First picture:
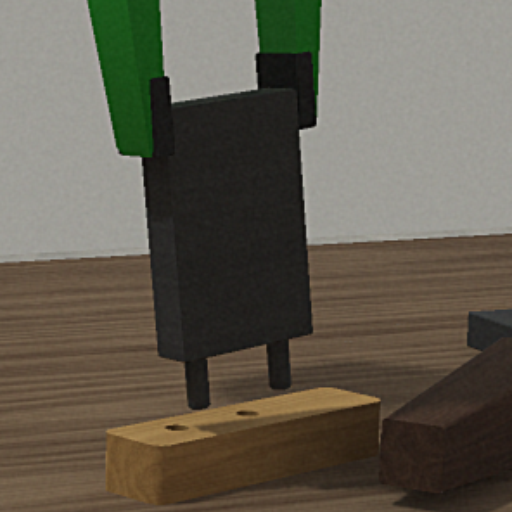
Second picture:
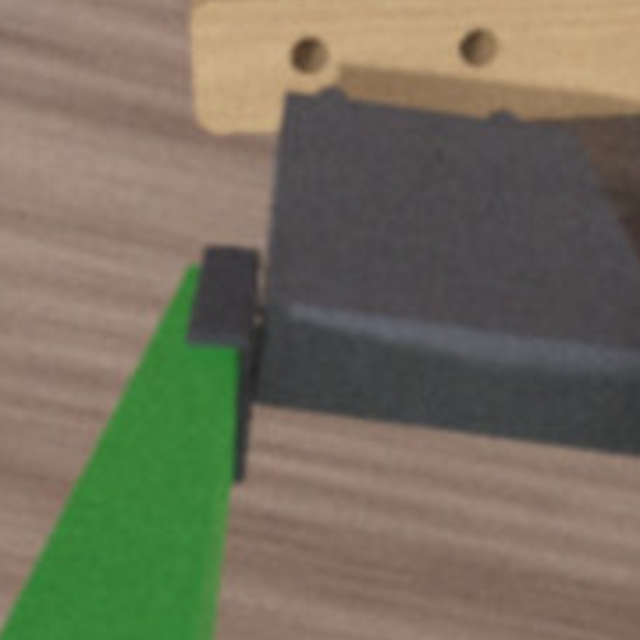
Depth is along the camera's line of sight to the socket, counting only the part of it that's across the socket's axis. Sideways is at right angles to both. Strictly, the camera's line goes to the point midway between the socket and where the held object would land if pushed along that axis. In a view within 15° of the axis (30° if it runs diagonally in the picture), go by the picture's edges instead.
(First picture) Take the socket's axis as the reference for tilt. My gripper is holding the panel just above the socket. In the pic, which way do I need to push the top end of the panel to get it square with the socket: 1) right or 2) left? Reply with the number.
1

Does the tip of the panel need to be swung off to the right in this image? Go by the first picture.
No.

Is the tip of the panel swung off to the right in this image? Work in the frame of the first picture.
Yes.

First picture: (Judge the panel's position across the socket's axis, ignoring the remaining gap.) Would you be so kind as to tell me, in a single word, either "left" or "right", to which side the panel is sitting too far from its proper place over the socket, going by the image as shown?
right

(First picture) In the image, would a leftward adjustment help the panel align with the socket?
Yes

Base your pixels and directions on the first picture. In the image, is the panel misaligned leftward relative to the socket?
No

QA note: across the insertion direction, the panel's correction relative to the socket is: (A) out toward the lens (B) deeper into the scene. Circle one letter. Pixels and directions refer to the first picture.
B
